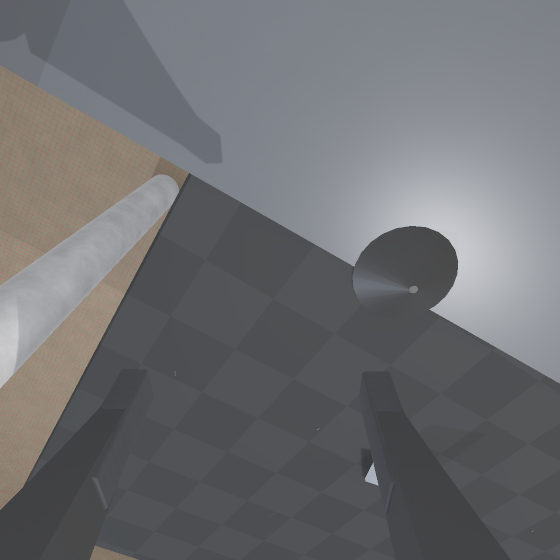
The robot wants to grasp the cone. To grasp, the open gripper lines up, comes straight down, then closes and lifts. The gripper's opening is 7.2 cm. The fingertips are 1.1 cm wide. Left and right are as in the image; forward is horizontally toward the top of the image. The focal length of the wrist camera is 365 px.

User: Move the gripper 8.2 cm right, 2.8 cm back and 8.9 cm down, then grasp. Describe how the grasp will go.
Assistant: The fingers miss it, and close on air.

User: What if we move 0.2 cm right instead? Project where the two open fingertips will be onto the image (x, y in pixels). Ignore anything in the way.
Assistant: (156, 383) and (365, 385)

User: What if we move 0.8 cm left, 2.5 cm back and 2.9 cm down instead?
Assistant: (163, 377) and (323, 378)

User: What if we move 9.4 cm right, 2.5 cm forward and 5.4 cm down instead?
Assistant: (393, 255) and (558, 256)

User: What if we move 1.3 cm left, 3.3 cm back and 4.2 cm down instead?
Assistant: (164, 372) and (311, 373)

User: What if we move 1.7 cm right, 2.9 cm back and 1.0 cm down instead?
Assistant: (212, 420) and (389, 422)

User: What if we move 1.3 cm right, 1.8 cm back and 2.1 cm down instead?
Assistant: (205, 379) and (377, 380)

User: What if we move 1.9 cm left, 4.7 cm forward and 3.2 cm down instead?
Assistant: (105, 223) and (303, 224)

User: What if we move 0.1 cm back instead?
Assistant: (152, 386) and (359, 388)
